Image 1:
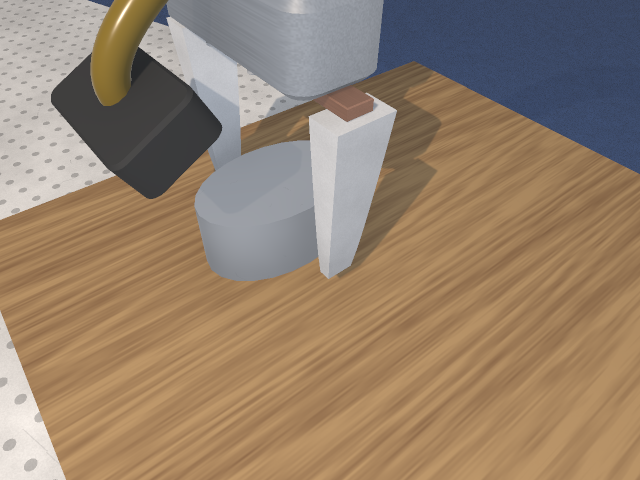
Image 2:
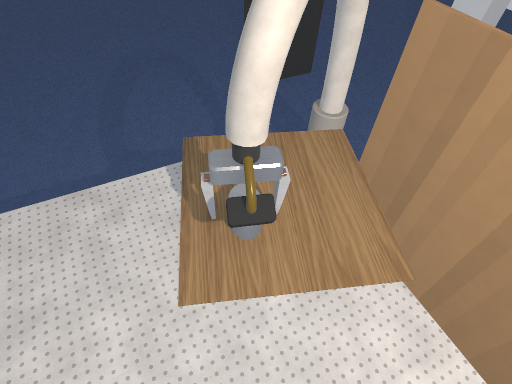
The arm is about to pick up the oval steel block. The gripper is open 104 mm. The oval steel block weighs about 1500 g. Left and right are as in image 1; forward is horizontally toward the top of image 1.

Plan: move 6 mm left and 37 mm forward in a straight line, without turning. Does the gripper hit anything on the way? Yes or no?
Yes
